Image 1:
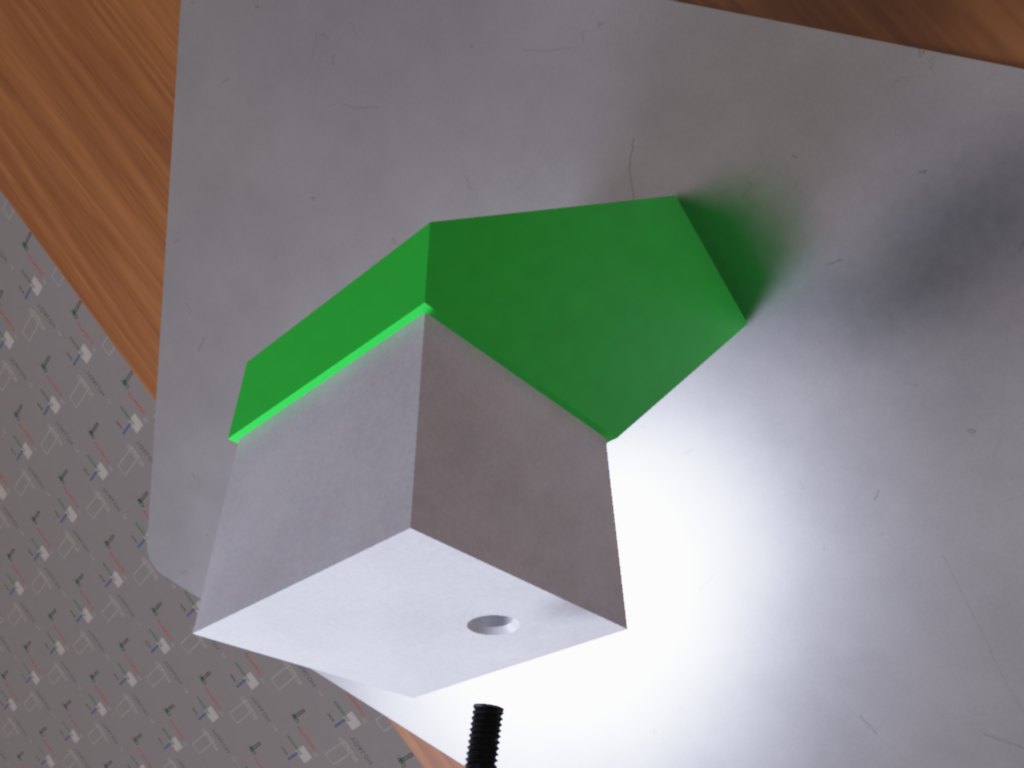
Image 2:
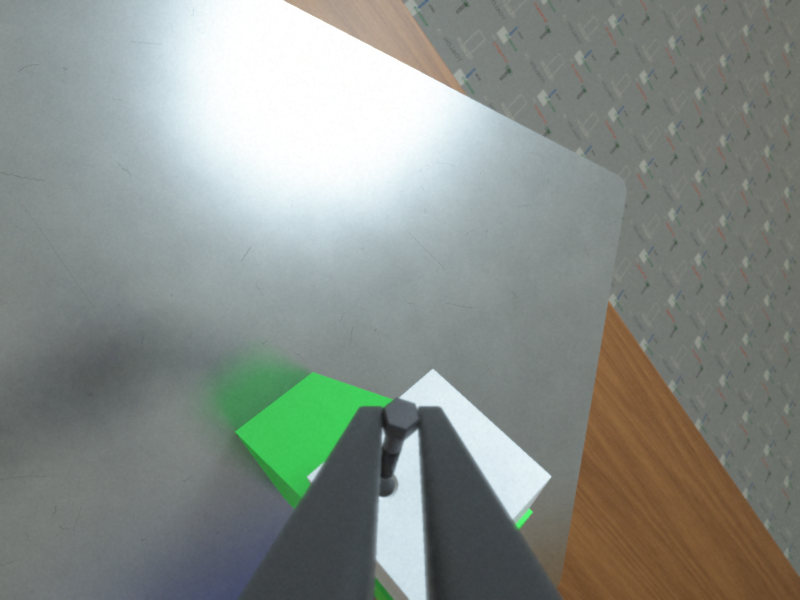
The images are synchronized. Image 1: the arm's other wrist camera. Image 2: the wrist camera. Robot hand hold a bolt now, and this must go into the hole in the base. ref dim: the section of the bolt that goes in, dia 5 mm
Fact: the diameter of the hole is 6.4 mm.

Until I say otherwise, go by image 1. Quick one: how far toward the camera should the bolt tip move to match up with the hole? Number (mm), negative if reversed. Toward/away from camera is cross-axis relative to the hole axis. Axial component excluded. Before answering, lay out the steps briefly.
Image 1: tip at [488, 706], hole at [493, 625]
Image 2: tip at [385, 470], hole at [383, 484]
Let g be the gap along the axis, d the offset away from image 1's camera, and s the offset to the right in image 1
s ≈ -0.7 mm
In image 1 it looks 11.5 mm out along the axis: 0.93 g + 0.36 d = 11.5
In image 2 it looks 3.4 mm out along the axis: 0.29 g + 0.95 d + 0.09 s = 3.4
Solving: g = 12.4 mm, d = -0.1 mm
Final answer: -0.1

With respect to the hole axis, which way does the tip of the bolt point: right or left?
Right

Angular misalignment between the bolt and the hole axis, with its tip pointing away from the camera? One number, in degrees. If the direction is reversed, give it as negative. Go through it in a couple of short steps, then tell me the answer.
If it were straight, the bolt would be seen about 74° from end-on
It's seen about 80° from end-on
Its rear end leans 80 - 74 = 6° away from the camera, so its tip points toward the camera
Final answer: -6

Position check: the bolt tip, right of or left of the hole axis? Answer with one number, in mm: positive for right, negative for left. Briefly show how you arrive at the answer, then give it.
Tip at [488, 706], hole at [493, 625]
Gap along the axis ≈ 12.4 mm
Pushed straight in, it lands at [488, 625]
Its miss has a component of 4.4 px left
Scale that way ≈ 6.3 px/mm
Offset = 4.4 / 6.3 = 0.7 mm
Final answer: -0.7

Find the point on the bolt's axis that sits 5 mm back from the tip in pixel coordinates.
[483, 742]

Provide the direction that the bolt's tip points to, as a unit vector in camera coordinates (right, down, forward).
[0.13, -0.84, 0.54]

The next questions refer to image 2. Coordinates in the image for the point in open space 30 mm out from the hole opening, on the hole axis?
[380, 445]

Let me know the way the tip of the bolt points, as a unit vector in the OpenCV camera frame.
[-0.14, 0.66, 0.74]

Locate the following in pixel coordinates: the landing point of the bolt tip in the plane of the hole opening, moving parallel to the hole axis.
[386, 485]
